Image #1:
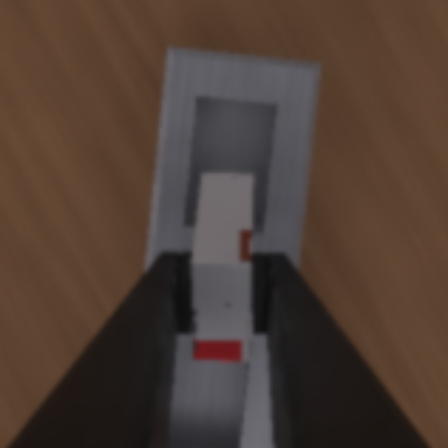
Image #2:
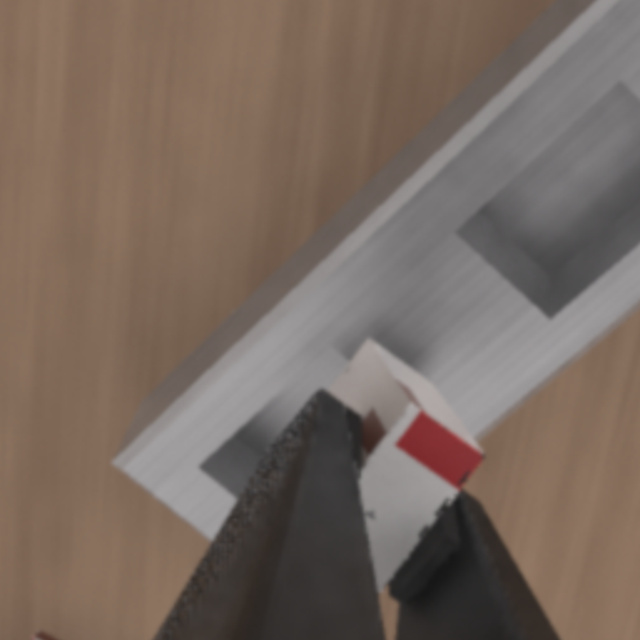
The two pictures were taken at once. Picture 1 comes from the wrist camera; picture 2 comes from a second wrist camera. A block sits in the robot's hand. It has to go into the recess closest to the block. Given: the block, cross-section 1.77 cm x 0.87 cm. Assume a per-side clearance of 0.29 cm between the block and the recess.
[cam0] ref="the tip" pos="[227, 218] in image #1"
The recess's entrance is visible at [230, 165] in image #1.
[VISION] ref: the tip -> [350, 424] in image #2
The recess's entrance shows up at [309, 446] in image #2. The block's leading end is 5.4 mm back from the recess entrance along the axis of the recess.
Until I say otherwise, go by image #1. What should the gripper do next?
Tilt the block's back end 22° up in the image, pivoting on its tip. Twist it 5° clockwise, as seen from its back end. Move the block 9 mm up in the image. Then guide it straight in.
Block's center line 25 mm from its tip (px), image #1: [222, 300]
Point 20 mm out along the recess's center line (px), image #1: [229, 177]
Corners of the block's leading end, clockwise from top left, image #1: [202, 172], [253, 173], [251, 262], [202, 261]
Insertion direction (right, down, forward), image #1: [0.00, -0.05, 1.00]
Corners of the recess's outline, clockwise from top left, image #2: [197, 466], [330, 345], [424, 426], [289, 541]
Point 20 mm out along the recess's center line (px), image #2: [279, 550]
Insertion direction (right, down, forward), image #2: [0.11, -0.46, 0.88]
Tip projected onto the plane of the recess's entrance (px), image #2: [356, 399]
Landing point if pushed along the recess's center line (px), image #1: [227, 213]
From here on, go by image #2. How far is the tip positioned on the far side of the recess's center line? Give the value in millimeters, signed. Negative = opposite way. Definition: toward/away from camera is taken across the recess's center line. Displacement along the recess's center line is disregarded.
-8
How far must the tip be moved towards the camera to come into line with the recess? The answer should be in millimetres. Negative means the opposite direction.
-8
